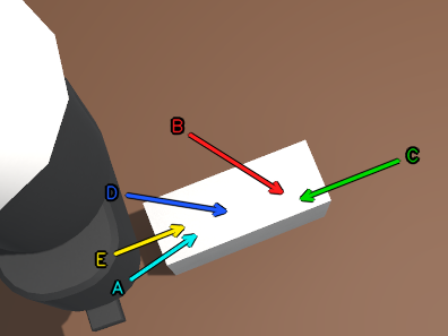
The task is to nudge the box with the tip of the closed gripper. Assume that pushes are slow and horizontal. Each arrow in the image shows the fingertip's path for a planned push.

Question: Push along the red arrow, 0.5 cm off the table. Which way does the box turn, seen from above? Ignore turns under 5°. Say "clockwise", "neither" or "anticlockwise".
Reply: clockwise
